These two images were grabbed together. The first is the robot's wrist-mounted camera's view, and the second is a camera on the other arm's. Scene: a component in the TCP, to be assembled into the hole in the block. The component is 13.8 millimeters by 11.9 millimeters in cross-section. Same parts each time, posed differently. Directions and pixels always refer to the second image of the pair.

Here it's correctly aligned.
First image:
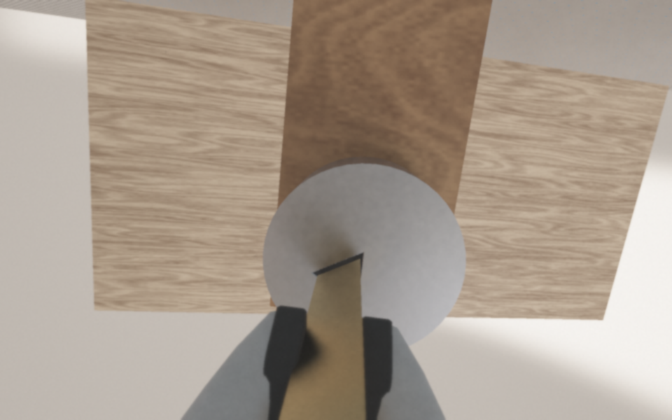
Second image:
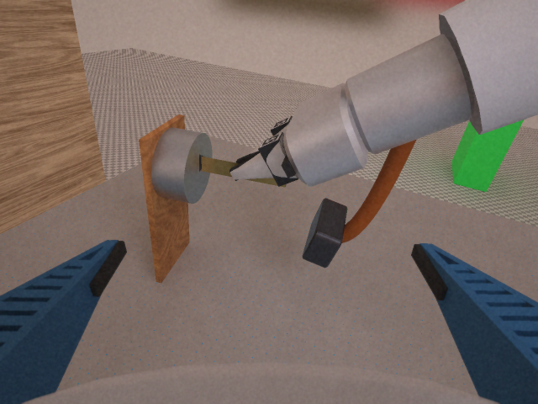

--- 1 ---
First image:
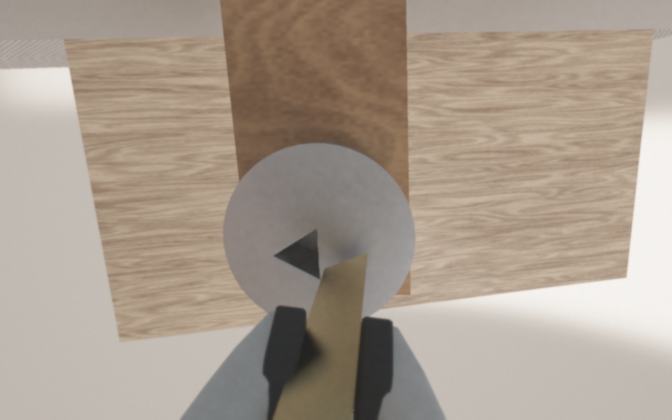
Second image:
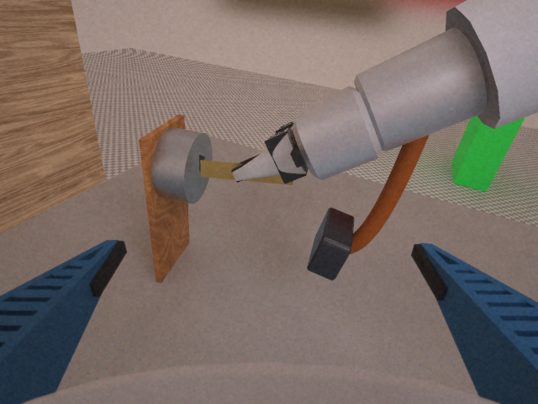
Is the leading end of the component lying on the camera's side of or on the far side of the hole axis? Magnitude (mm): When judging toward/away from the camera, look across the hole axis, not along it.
camera's side, 14.9 mm

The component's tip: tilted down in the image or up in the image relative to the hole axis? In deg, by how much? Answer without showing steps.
down, 6 deg

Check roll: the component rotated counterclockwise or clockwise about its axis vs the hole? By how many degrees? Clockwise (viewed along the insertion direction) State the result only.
clockwise, 9 deg
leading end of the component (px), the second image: (201, 167)
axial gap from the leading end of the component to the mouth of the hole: 6.6 mm

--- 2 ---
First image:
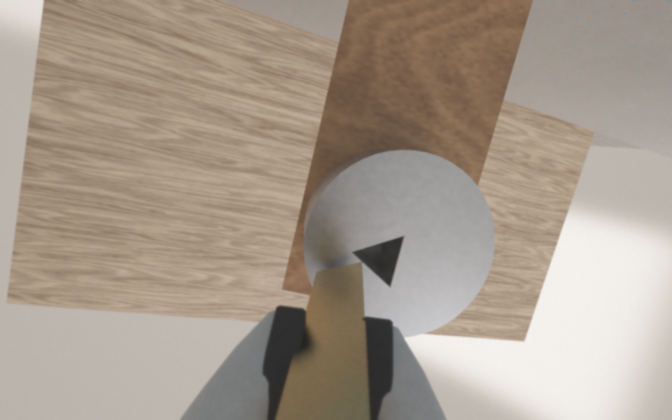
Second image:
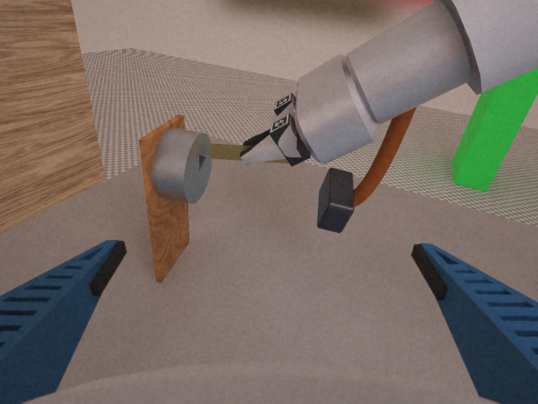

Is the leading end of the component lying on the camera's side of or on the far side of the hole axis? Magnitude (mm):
far side, 6.9 mm

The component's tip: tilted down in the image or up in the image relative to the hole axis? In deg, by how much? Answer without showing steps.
down, 7 deg

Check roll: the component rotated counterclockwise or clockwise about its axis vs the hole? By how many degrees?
clockwise, 3 deg
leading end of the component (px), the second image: (211, 149)
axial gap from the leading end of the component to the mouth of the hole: 4.0 mm

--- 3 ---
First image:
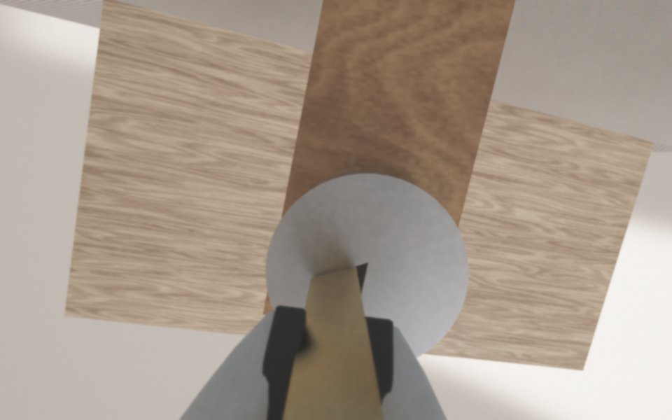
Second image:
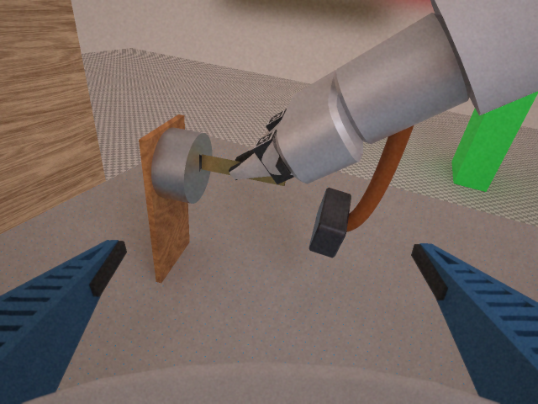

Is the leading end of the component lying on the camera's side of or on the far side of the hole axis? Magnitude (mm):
far side, 2.6 mm

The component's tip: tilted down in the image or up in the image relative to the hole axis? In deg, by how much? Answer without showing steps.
0 deg

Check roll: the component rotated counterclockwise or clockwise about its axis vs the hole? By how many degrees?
clockwise, 4 deg
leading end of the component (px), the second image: (203, 160)
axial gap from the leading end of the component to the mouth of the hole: 0.4 mm
